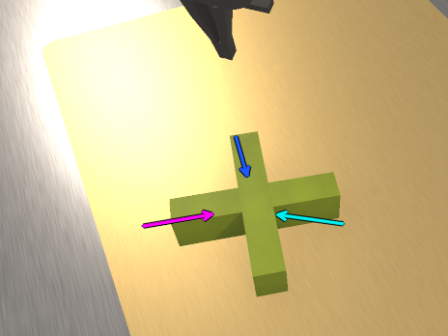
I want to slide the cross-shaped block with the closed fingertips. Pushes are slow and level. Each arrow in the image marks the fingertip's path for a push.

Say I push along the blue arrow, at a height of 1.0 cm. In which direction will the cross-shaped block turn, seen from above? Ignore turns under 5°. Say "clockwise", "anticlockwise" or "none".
none
